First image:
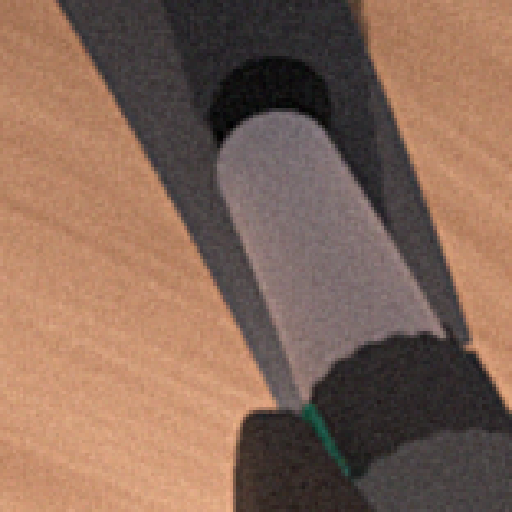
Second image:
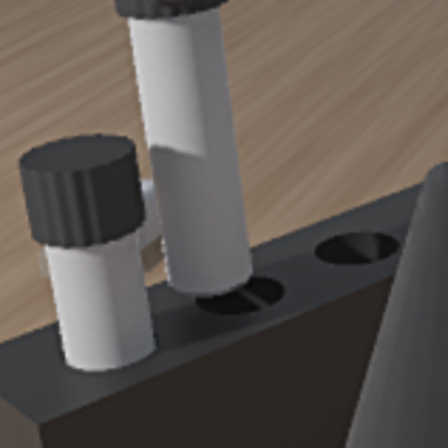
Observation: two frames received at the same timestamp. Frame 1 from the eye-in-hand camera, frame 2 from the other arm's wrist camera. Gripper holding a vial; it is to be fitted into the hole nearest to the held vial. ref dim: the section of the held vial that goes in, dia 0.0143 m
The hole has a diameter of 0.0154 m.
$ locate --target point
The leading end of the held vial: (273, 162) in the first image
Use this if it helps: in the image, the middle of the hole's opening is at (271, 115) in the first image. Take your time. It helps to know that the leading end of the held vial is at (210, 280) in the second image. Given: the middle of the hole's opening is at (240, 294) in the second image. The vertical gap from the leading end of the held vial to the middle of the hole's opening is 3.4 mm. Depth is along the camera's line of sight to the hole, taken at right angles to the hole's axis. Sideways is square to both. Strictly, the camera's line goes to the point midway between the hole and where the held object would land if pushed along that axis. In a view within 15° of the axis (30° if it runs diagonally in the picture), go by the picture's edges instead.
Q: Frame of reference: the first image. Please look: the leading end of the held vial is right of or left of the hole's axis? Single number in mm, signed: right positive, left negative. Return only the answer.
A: -2.6
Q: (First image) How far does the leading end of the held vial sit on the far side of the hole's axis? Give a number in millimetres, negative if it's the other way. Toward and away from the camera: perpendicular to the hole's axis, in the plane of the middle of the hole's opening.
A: 3.9
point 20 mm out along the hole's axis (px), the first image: (317, 194)
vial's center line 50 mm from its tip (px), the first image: (406, 440)
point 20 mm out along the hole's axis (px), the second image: (226, 184)
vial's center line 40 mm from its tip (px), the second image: (178, 49)
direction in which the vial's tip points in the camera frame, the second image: [0.11, 0.92, 0.37]
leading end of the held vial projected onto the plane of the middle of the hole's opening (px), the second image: (213, 298)
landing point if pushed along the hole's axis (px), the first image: (267, 149)
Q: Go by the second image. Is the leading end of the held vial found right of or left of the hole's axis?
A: left
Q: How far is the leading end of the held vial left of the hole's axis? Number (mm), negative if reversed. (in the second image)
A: 4.7
